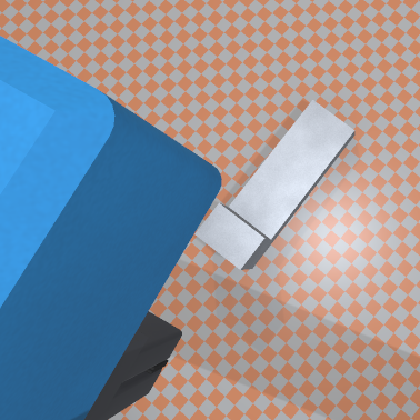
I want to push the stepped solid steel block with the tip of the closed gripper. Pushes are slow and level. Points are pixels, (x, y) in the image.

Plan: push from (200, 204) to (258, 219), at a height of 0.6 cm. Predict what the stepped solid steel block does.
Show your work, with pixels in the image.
In the image, it goes mostly right.
The center of mass is at (270, 197).
The push's line passes below the center of mass.
Pushing right, below the center of mass, turns it counterclockwise.
Answer: It slides, and turns counterclockwise by about 20° (seen from above).
